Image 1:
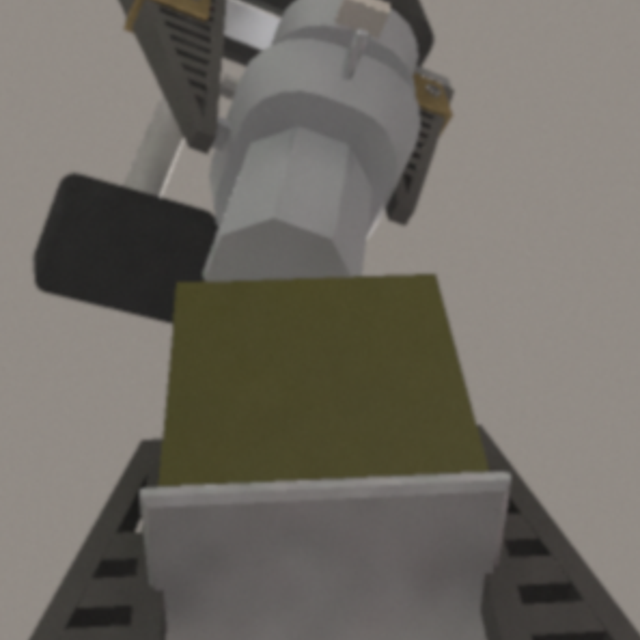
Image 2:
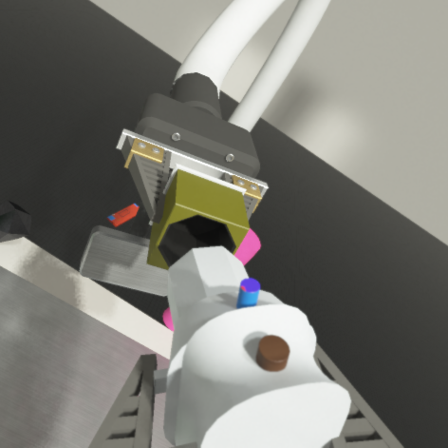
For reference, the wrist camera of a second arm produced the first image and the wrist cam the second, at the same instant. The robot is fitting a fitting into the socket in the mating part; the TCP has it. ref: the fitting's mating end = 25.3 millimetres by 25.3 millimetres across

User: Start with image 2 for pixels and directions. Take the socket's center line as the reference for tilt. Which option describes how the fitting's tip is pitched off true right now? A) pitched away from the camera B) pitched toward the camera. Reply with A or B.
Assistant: B
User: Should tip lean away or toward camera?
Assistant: away
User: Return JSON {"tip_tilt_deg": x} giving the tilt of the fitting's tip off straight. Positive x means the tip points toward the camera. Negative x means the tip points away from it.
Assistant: {"tip_tilt_deg": 2}
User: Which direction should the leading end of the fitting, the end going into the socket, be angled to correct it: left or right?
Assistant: right
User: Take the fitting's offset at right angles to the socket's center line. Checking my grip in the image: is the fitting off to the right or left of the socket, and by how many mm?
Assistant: Right, 2.2 mm
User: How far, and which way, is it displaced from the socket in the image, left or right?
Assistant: 2.2 mm right
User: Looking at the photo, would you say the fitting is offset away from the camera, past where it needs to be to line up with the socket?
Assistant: No
